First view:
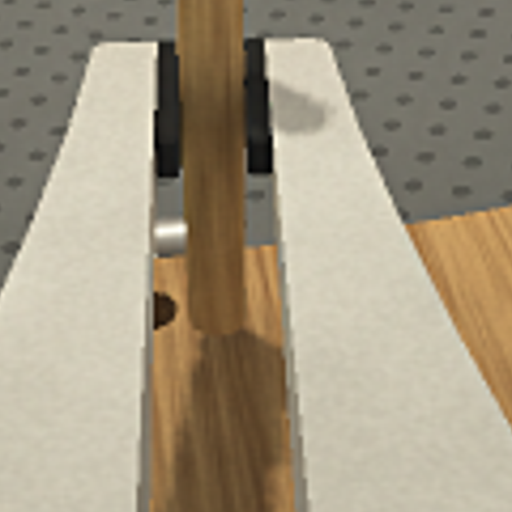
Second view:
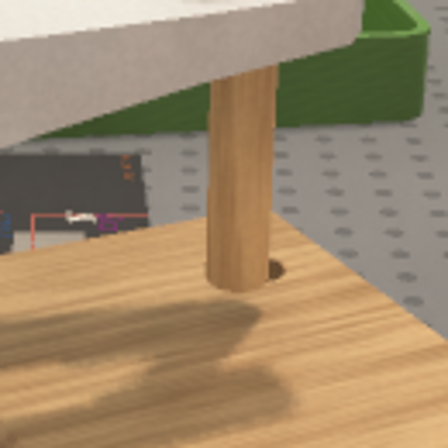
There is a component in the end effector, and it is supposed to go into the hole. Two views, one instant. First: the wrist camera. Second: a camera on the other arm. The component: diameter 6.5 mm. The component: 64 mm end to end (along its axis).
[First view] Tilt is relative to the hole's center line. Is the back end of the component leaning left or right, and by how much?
Right, 4°
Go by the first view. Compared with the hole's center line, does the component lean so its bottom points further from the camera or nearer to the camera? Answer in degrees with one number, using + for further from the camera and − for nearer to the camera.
3
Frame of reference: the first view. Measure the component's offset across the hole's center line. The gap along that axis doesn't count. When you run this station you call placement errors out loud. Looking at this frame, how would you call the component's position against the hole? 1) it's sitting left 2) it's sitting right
2
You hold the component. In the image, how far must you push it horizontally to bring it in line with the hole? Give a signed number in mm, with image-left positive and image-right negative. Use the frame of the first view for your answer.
+8 mm
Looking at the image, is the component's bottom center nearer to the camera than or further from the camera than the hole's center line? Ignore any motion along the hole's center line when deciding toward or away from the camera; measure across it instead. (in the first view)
nearer
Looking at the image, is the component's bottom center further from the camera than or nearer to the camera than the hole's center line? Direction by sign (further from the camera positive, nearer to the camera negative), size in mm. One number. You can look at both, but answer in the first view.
-7
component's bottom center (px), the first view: (217, 316)
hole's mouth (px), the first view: (148, 310)
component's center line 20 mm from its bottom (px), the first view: (214, 187)
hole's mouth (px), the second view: (253, 268)
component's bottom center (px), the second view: (236, 276)
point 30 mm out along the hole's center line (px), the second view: (266, 3)
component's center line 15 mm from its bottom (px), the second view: (241, 146)
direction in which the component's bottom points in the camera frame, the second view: [0.00, 0.87, 0.49]
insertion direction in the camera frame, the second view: [-0.02, 0.91, 0.42]
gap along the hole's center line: 4 mm
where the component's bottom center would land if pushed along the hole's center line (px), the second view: (235, 308)
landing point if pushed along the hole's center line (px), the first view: (220, 339)
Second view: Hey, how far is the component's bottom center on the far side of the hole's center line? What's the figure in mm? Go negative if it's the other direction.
-10
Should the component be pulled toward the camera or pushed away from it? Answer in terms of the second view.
pushed
